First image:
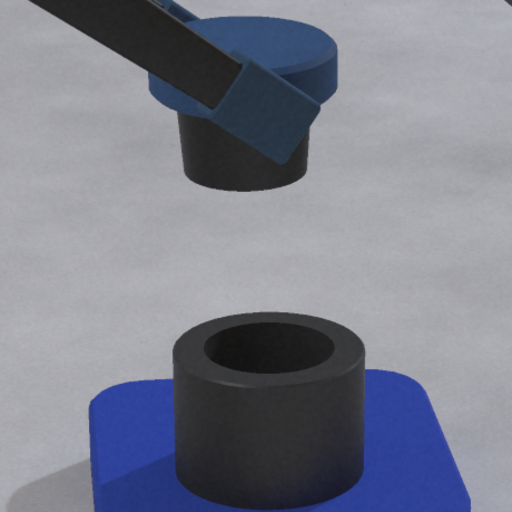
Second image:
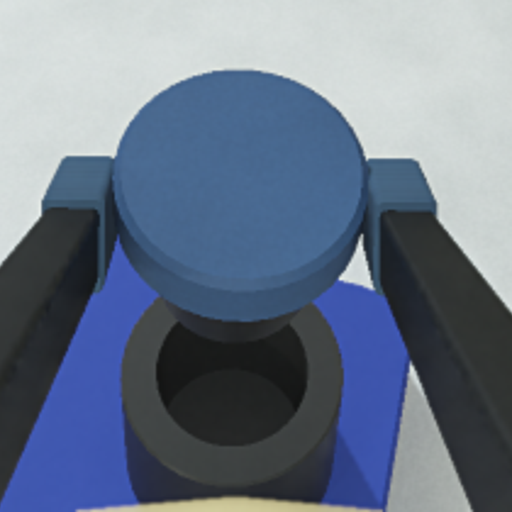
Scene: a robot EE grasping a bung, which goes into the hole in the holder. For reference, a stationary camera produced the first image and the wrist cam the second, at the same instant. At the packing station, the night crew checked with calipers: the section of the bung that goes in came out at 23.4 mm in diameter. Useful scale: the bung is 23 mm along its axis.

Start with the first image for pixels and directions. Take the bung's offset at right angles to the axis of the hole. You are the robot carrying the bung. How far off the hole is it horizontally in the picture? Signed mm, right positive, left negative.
-4.0 mm
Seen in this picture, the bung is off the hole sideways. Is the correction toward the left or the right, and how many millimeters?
Toward the right, 4.0 mm
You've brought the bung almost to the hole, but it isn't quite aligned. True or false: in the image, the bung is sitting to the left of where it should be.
True
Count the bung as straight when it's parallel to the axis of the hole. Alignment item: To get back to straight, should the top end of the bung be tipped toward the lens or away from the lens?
The top end should be tipped 2.1° away from the lens.
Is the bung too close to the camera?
Yes.
